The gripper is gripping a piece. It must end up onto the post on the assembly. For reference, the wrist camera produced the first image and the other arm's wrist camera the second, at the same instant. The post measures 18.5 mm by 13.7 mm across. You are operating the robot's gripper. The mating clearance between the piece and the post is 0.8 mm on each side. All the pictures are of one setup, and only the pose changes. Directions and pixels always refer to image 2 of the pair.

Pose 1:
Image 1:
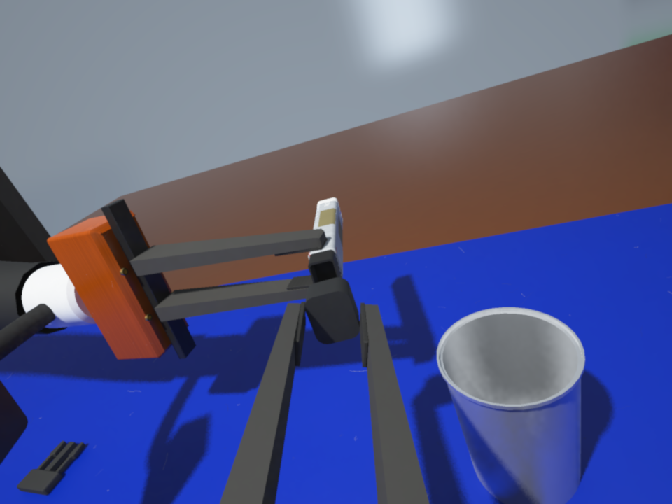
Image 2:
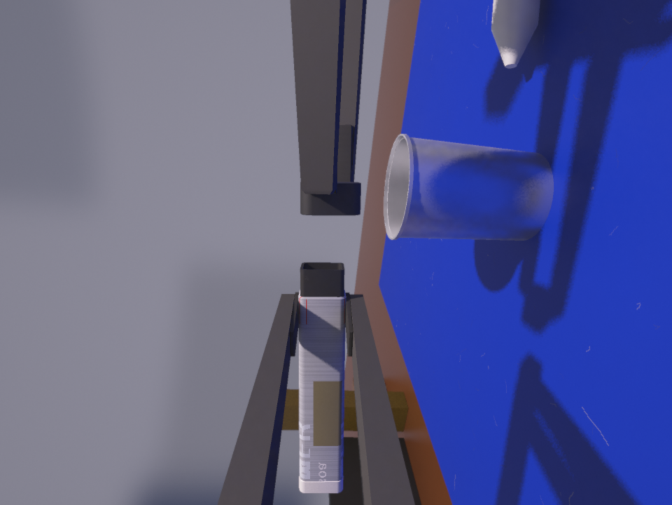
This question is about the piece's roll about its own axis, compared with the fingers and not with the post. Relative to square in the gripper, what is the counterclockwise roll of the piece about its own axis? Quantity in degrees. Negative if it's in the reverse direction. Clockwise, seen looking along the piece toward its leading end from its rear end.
+18

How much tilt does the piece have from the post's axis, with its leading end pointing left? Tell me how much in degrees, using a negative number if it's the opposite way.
0

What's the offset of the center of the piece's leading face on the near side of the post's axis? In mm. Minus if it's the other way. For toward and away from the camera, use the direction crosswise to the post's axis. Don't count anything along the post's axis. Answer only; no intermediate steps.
-4

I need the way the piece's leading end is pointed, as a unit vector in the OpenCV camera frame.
[-0.01, 0.98, 0.21]

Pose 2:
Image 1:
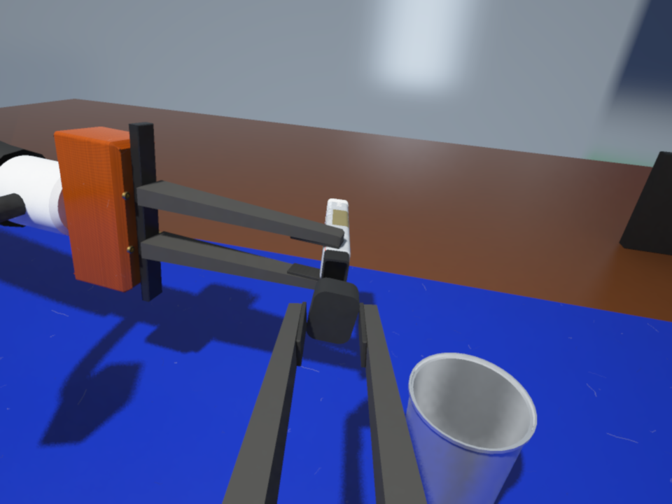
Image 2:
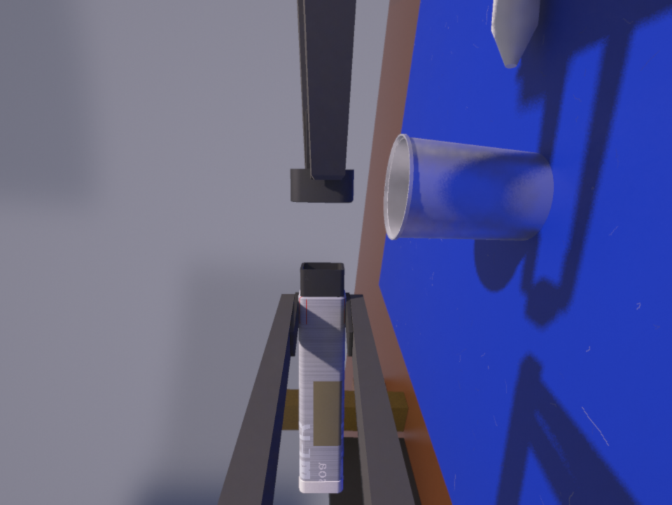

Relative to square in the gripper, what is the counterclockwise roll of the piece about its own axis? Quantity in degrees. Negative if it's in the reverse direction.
-13

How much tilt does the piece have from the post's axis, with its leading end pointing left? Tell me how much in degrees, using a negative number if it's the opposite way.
0

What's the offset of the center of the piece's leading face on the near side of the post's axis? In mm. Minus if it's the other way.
0

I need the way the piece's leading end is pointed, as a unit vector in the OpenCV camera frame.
[-0.01, 0.98, 0.21]

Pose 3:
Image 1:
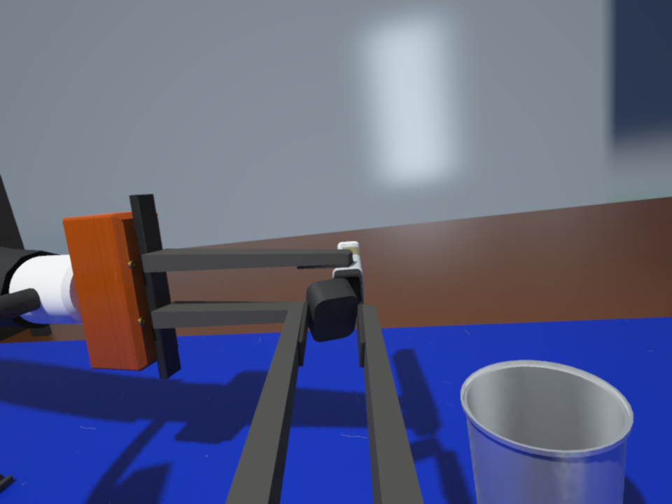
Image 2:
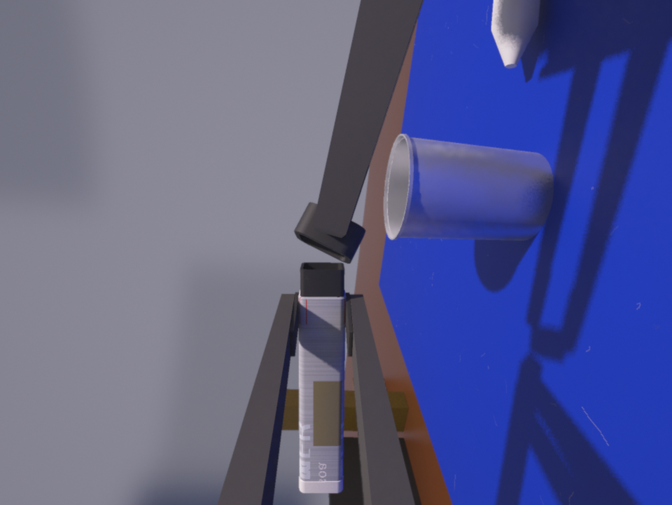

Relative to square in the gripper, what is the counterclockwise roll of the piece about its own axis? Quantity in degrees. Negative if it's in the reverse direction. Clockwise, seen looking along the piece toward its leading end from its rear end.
-4

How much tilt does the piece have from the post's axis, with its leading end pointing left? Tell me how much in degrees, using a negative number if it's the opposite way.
+27

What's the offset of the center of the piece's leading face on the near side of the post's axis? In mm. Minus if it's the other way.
+10

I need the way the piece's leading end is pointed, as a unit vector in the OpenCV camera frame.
[-0.45, 0.88, -0.15]
